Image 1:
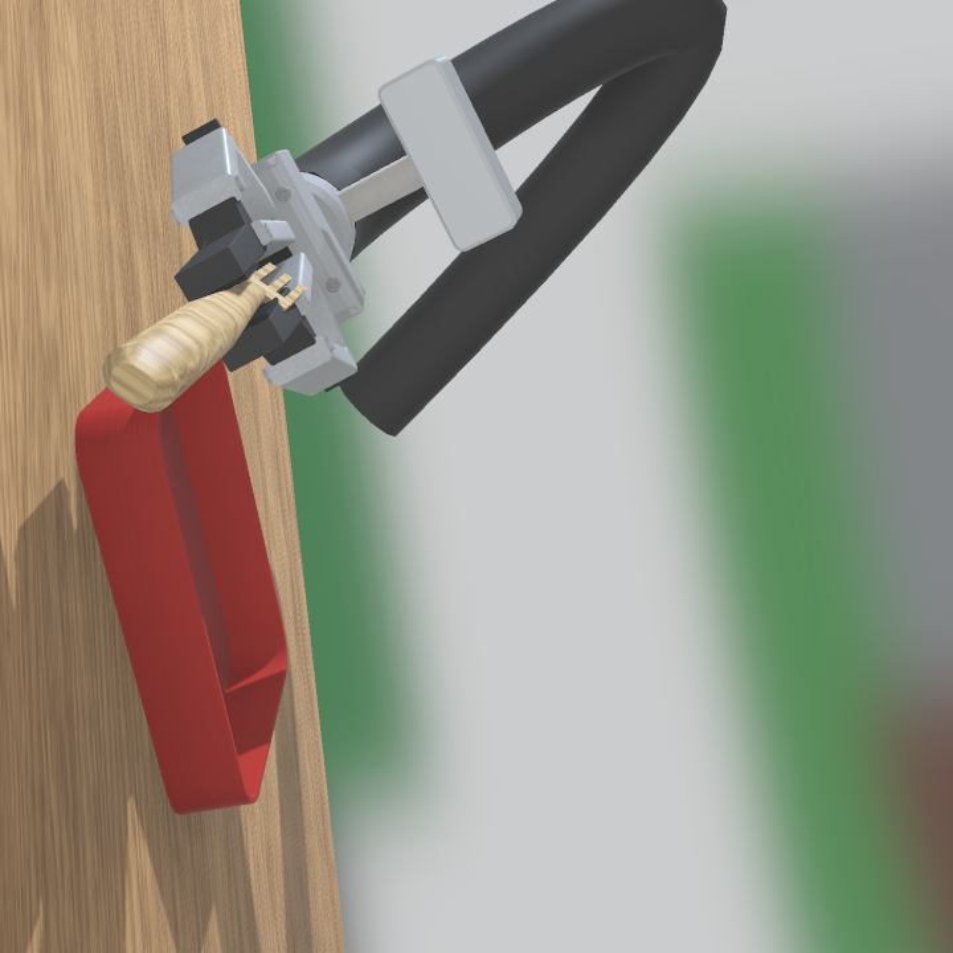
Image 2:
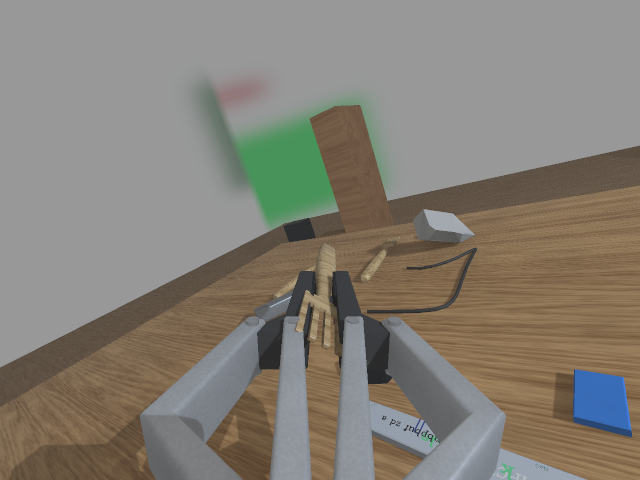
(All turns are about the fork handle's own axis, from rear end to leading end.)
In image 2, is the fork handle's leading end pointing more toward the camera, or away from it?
Away

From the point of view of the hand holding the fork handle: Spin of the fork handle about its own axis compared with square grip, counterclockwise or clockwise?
Clockwise

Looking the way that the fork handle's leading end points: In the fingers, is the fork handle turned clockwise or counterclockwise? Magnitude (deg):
28 degrees clockwise

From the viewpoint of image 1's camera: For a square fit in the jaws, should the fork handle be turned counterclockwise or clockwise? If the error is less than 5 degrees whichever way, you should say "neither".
Clockwise
